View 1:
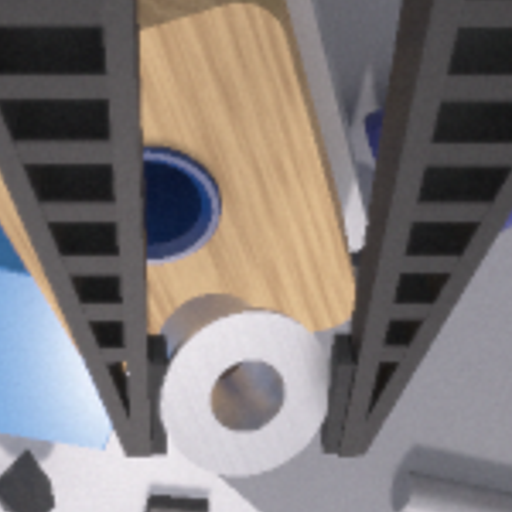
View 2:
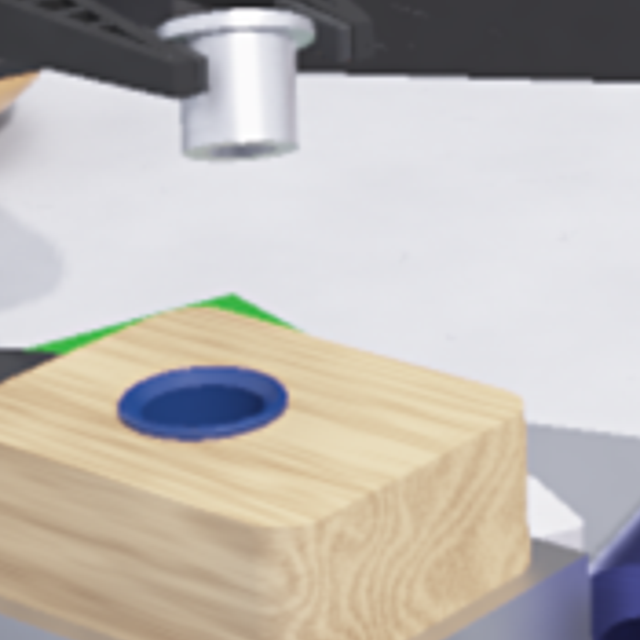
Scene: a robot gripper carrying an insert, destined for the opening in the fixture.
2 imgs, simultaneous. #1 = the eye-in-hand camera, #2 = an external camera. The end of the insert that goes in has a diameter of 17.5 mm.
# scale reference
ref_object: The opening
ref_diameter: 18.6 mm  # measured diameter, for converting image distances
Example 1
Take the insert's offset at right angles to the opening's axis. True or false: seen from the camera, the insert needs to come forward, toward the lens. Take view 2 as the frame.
True

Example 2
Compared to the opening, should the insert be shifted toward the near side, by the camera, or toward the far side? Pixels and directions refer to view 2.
Toward the near side, 7.1 mm.

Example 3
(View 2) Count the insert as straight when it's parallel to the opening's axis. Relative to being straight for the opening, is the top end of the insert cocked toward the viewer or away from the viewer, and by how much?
Away from the viewer, 29°

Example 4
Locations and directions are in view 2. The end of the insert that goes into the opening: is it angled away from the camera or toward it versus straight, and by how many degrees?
Toward the camera, 29°

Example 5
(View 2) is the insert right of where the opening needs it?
yes
